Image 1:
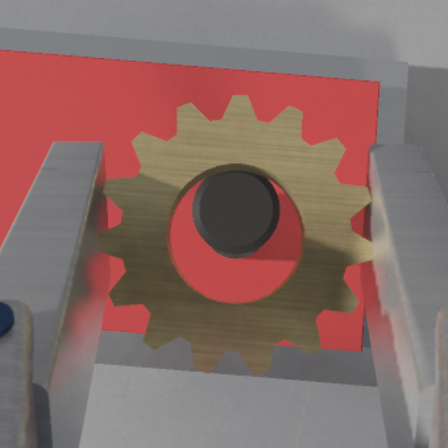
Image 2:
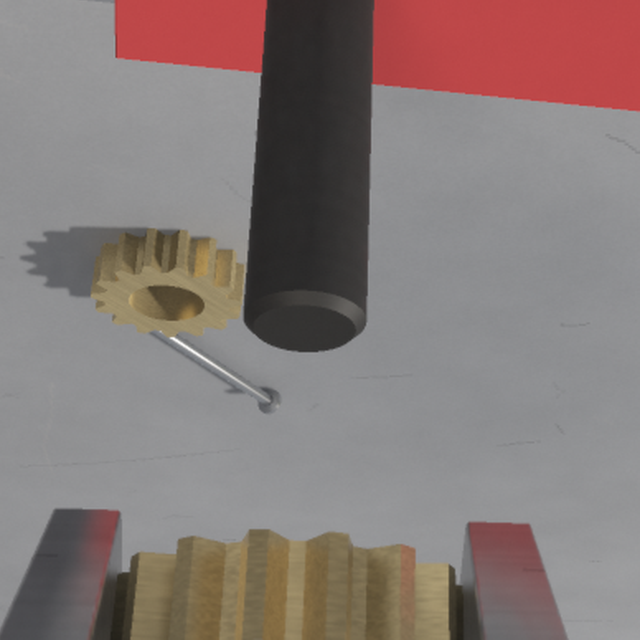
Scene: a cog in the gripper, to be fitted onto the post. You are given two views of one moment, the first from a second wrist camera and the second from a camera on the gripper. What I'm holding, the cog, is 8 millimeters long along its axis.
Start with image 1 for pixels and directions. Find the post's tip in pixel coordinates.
(236, 209)

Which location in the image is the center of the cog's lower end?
(235, 235)

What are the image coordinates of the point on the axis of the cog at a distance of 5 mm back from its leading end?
(235, 233)

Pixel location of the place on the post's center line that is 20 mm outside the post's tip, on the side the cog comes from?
(236, 199)

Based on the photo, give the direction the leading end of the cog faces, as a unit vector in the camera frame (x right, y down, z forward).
[-0.02, 0.15, 0.99]

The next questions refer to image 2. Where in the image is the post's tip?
(304, 329)

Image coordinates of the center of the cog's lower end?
(291, 587)

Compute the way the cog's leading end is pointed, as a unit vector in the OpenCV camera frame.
[0.00, -0.85, 0.53]

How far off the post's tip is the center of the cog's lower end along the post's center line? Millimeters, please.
25 mm

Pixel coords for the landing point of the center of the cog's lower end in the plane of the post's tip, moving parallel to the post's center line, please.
(305, 308)

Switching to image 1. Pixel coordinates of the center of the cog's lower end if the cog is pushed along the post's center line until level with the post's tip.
(235, 241)

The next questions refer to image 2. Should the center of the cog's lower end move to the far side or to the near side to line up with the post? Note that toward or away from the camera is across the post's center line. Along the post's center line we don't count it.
far side
